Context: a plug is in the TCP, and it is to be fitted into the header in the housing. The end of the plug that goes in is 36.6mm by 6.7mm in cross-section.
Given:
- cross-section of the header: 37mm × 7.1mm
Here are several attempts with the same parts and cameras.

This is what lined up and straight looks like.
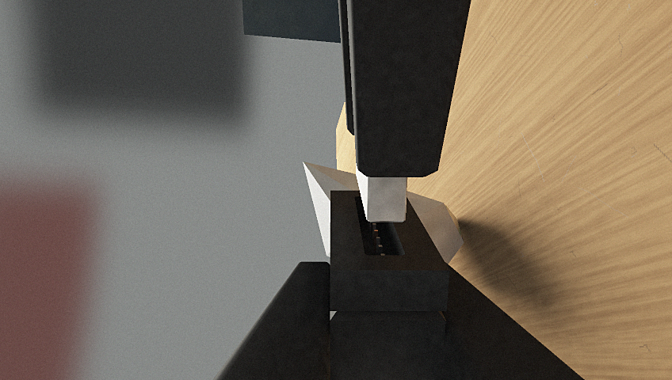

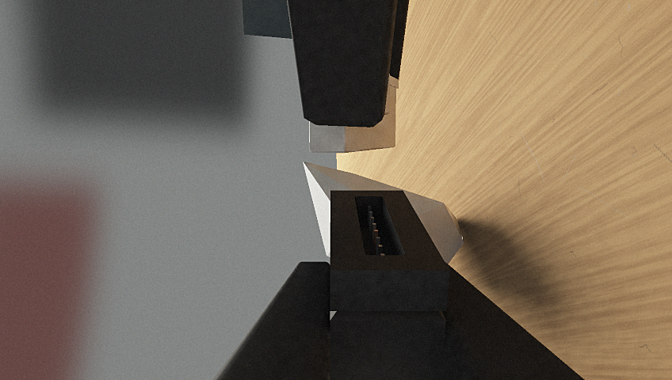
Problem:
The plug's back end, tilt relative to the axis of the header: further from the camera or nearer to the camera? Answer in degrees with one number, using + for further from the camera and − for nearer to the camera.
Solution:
+8.2
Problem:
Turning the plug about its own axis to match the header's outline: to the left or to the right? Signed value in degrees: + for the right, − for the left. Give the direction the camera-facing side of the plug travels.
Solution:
+21.1
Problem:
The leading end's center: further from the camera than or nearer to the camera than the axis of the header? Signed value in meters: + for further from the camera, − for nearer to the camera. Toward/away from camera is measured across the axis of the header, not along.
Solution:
0.0000

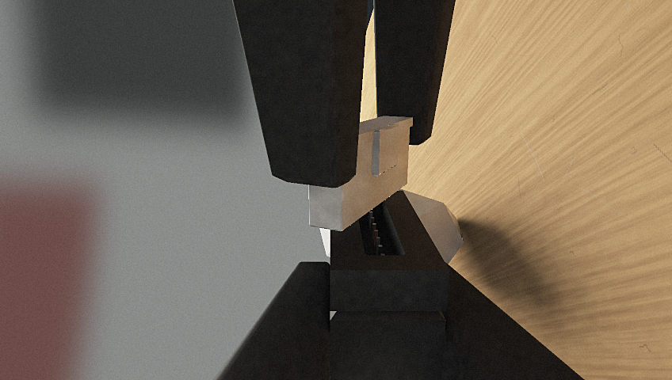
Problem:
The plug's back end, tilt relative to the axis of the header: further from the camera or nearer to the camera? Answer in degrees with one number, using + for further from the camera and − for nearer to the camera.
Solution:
0.0
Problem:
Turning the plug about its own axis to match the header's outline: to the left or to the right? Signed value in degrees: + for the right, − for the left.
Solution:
+26.7
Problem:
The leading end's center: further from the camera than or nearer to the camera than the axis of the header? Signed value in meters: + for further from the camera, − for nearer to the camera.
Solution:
-0.0014

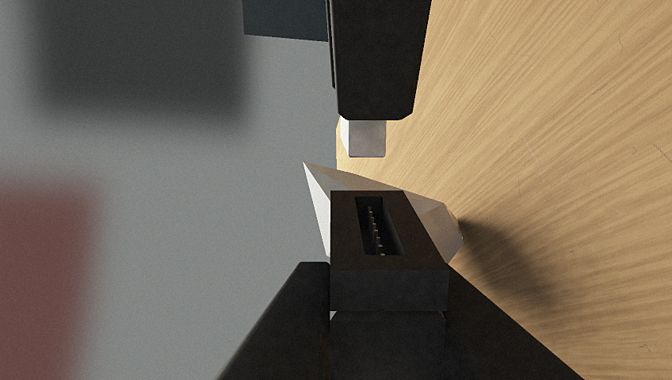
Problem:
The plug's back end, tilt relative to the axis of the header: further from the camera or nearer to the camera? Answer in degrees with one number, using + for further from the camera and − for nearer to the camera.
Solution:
+3.2
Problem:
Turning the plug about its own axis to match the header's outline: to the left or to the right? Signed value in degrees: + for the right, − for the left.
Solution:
-1.0
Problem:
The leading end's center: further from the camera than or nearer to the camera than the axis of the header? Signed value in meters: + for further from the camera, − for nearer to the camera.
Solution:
+0.0055

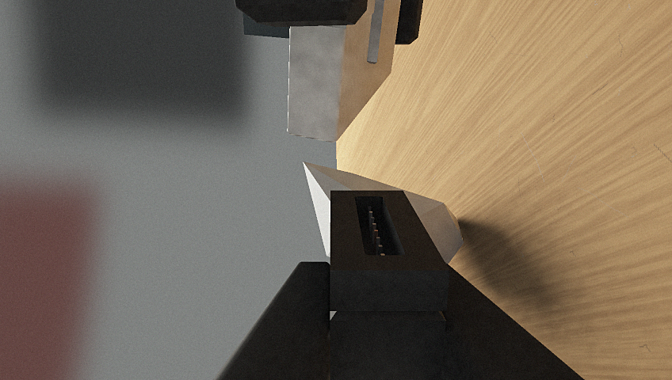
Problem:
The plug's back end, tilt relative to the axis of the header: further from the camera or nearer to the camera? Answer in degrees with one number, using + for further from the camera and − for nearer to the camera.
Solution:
-14.4
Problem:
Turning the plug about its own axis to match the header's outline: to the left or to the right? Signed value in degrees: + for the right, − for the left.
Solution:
+16.9
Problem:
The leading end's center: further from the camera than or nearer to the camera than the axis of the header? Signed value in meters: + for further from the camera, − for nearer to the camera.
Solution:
-0.0179

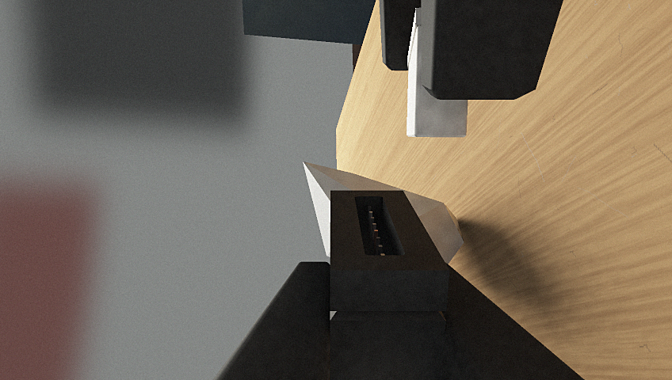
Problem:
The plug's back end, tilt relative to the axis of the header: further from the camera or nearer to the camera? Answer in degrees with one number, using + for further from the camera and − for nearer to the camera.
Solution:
+8.2
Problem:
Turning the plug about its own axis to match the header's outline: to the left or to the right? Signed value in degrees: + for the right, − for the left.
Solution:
+8.0
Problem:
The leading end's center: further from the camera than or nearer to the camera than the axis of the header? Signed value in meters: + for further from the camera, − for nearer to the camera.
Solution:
-0.0138

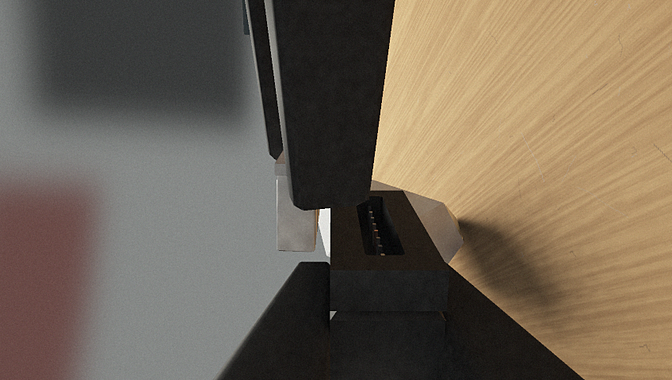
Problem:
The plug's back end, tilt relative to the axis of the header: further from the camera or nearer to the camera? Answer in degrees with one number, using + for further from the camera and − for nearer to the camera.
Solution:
-0.3
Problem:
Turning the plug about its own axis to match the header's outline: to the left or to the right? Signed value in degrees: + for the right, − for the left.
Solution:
+0.8
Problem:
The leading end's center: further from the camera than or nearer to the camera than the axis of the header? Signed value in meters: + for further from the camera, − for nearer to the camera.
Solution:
+0.0002

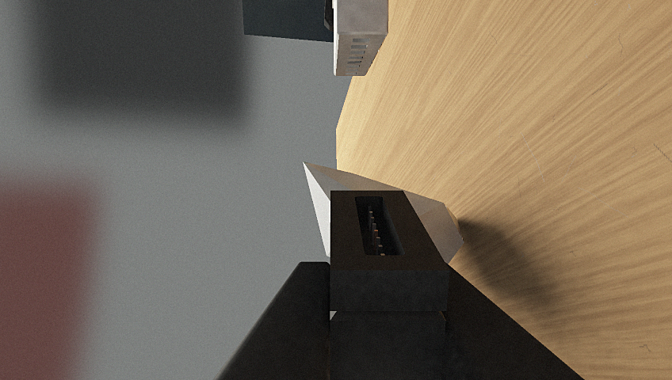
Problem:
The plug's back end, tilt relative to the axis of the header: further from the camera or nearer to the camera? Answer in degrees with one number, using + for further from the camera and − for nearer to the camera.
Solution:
+9.1
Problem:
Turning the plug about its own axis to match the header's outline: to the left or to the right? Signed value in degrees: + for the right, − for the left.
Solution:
-0.2
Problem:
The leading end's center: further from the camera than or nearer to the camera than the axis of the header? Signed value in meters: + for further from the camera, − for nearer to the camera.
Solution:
-0.0121
